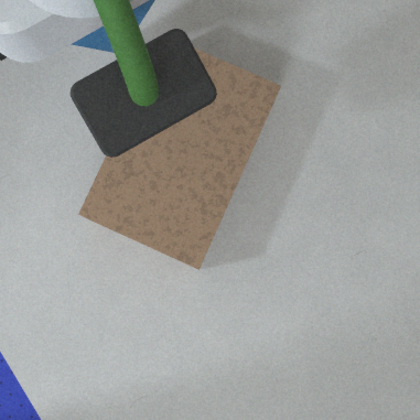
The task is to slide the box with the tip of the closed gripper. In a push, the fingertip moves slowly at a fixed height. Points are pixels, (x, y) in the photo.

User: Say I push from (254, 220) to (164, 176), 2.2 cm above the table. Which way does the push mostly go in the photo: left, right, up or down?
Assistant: left

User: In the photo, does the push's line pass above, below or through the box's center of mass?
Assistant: Below it

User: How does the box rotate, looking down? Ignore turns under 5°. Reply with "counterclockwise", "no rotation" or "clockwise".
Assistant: clockwise
